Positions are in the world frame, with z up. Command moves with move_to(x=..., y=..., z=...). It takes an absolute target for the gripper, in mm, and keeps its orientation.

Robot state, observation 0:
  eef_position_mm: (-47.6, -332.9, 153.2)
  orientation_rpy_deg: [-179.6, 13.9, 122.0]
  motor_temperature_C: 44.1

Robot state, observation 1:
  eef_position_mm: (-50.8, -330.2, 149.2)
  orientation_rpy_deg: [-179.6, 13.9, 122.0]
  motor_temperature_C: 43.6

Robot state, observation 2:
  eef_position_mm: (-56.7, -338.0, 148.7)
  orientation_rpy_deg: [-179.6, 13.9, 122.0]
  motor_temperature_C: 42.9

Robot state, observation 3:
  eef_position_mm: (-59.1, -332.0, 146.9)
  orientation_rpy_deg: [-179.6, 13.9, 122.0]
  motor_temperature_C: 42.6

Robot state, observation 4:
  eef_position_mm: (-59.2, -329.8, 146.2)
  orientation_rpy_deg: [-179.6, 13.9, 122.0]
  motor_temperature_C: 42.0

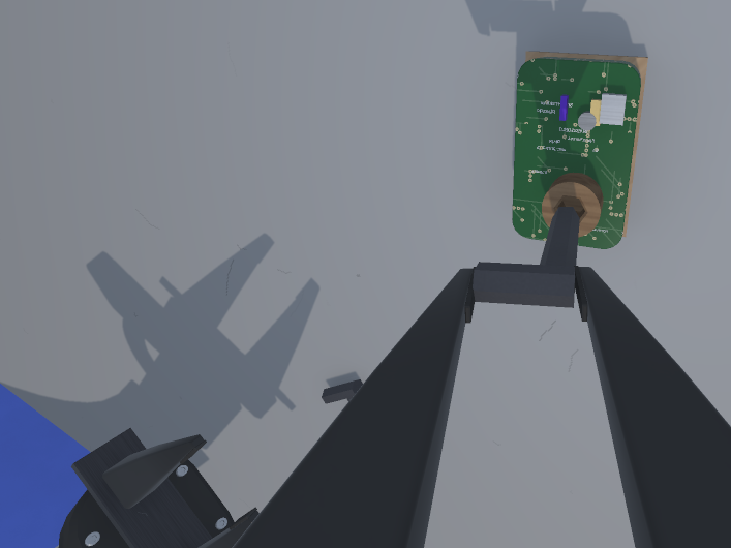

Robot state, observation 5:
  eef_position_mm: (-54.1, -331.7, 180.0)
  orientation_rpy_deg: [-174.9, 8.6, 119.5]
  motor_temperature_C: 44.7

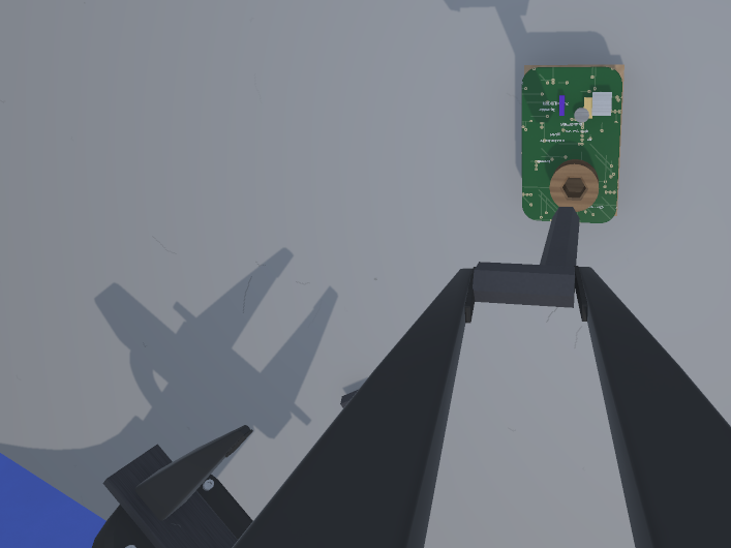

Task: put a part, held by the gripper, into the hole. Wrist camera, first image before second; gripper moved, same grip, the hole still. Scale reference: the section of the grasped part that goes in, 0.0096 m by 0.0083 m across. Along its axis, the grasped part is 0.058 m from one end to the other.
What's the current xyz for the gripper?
(-54.1, -331.7, 180.0)
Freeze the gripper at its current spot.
move_to(x=-54.1, y=-331.7, z=180.0)
